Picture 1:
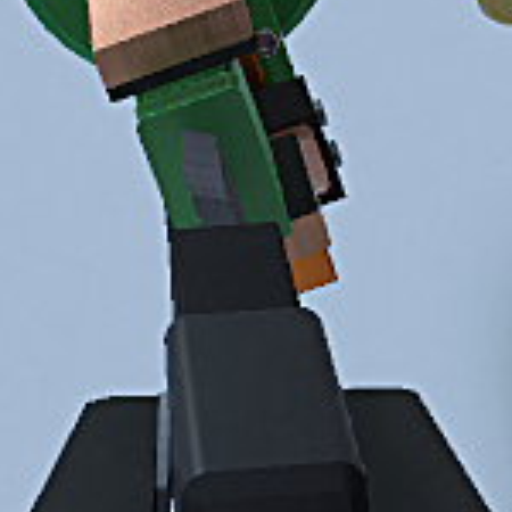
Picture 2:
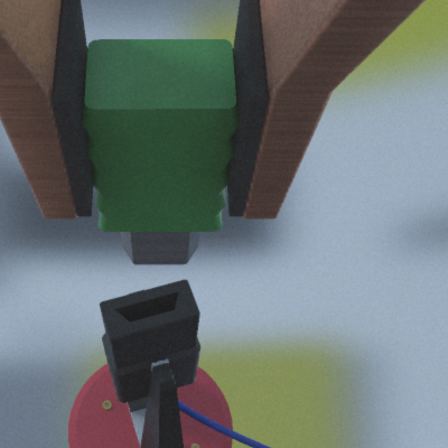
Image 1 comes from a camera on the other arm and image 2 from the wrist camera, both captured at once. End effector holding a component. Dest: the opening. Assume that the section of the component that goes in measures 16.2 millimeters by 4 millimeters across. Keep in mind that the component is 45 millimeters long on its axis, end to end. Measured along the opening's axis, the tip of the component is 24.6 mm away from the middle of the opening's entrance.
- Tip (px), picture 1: [226, 245]
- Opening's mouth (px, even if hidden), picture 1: [228, 331]
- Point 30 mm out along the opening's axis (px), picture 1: [206, 207]
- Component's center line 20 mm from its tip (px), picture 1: [214, 175]
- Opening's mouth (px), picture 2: [149, 308]
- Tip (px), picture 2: [160, 257]
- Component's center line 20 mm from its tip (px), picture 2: [160, 194]
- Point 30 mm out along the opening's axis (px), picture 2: [146, 238]
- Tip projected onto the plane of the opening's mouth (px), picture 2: [160, 311]
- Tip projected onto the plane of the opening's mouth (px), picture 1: [246, 351]
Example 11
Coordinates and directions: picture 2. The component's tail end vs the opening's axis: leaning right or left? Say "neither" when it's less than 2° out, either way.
neither
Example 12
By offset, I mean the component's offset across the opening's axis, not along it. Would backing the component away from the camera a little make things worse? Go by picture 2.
No
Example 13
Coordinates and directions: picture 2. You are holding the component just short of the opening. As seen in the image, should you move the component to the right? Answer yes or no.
No
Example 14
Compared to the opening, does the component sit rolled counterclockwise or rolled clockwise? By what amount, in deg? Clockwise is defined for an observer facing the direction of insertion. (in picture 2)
16.8° clockwise
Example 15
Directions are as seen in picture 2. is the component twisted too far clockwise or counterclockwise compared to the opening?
clockwise
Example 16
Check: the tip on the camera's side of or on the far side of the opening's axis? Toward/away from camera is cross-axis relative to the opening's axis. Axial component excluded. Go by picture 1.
Far side
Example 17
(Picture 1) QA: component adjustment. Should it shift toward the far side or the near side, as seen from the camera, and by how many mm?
Near side, 2.7 mm
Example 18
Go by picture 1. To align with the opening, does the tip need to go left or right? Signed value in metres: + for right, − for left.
-0.0015
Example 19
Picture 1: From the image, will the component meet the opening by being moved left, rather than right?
Yes
